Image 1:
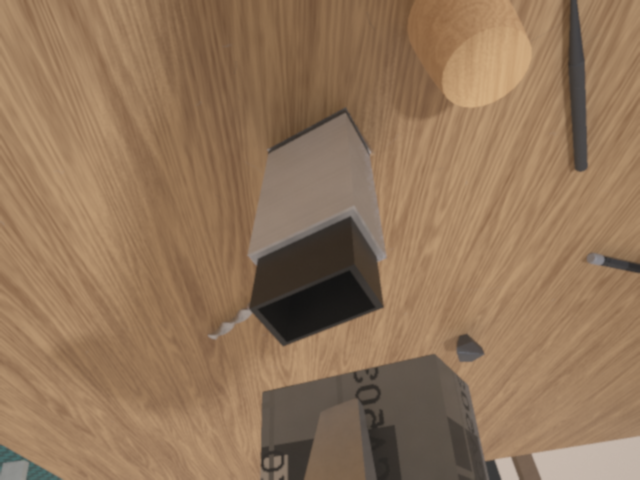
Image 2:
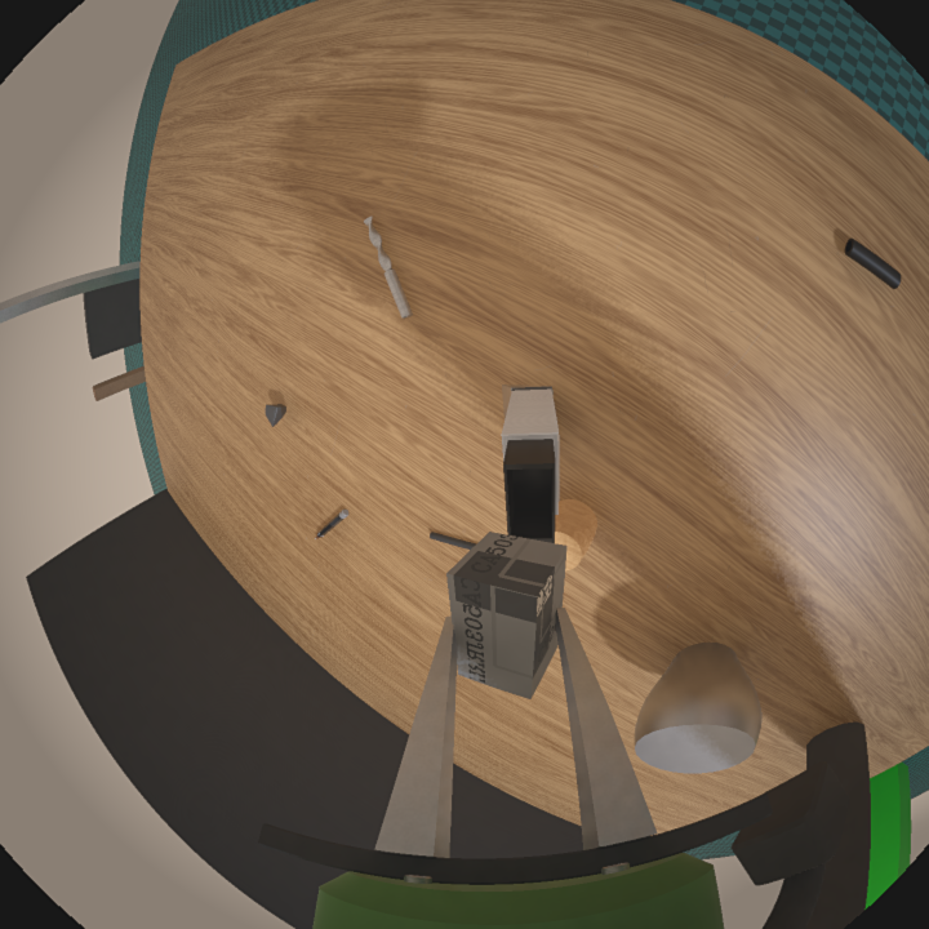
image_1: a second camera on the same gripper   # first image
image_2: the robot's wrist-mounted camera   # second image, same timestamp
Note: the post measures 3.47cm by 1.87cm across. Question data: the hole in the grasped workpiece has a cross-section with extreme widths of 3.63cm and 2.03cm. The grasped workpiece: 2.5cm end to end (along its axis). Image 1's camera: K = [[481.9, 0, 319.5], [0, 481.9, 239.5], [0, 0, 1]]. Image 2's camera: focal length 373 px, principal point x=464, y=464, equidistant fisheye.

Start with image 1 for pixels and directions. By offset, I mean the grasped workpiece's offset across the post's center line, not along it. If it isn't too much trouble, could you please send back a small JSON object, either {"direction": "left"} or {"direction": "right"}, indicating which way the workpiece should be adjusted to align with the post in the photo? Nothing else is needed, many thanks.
{"direction": "left"}
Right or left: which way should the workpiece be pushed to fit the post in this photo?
It should be pushed to the left.
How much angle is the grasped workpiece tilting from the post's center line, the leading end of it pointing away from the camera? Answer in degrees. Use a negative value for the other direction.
-20.0
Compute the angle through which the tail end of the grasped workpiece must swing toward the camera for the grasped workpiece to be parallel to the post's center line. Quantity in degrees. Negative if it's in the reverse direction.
+20.0
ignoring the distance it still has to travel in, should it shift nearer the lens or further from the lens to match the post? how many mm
further from the lens, 6 mm
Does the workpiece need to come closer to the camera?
No.
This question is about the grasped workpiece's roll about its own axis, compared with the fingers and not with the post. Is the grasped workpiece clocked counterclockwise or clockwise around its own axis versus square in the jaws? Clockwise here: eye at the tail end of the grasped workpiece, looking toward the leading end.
Clockwise
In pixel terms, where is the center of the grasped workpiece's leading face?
x=366, y=387
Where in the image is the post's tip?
x=316, y=308
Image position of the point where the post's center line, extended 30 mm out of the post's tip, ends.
x=314, y=396
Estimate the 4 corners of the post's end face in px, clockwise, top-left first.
x=248, y=309, x=354, y=264, x=384, y=307, x=282, y=346
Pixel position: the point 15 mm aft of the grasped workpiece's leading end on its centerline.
x=373, y=458
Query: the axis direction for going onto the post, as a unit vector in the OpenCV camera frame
[0.01, -0.59, 0.80]
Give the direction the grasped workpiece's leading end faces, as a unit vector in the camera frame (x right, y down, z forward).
[-0.05, -0.83, 0.55]
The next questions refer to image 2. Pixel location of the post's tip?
x=530, y=506
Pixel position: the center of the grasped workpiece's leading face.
x=526, y=592
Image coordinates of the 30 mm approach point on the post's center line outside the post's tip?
x=527, y=556
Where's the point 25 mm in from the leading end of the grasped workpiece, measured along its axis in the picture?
x=492, y=642
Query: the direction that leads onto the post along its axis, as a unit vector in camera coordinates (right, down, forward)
[0.18, -0.42, 0.89]
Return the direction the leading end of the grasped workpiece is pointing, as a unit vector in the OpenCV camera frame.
[0.49, -0.30, 0.82]
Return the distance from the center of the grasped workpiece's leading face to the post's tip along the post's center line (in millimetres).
32 mm
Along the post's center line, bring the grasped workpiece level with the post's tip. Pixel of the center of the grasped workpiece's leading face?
x=529, y=535
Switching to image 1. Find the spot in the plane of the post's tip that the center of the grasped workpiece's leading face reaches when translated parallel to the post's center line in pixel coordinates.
x=358, y=292
